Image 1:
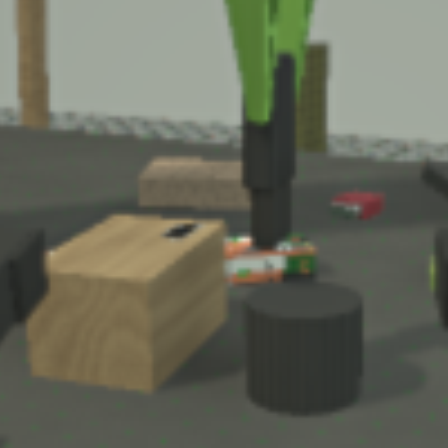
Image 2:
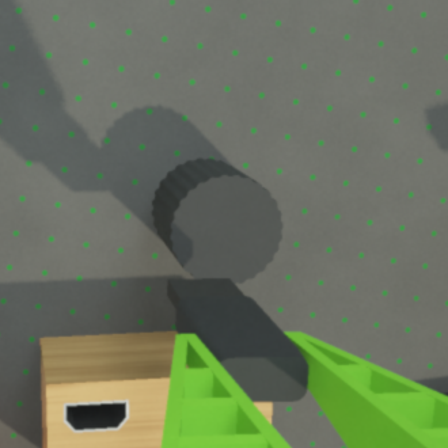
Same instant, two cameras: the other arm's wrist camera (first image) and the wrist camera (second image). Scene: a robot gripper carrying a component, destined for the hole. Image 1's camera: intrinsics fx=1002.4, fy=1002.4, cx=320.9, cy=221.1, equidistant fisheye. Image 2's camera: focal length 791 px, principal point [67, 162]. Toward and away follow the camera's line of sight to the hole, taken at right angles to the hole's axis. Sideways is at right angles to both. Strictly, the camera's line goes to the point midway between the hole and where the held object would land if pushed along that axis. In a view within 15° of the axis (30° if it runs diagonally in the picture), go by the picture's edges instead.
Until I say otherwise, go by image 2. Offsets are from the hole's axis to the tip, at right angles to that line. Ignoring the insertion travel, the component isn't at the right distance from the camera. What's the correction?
Move it farther from the camera.
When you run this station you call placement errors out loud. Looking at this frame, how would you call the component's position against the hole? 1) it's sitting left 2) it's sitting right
2
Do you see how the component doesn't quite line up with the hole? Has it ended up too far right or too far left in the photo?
It's ended up too far right.
